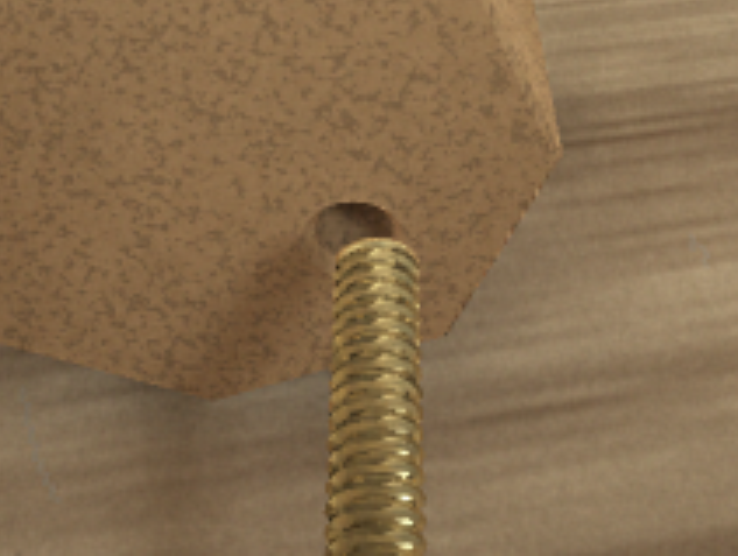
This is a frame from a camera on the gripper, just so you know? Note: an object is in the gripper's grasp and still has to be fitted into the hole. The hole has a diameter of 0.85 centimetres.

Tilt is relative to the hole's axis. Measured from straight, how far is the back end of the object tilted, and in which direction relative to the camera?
7°, away from the camera

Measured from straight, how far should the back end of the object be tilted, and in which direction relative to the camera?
7°, toward the camera

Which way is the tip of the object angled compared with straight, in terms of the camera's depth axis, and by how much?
Toward the camera, 7°

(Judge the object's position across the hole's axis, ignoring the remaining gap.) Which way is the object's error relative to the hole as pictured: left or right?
Right

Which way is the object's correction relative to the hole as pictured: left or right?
Left

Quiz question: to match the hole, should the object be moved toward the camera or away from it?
Away from it
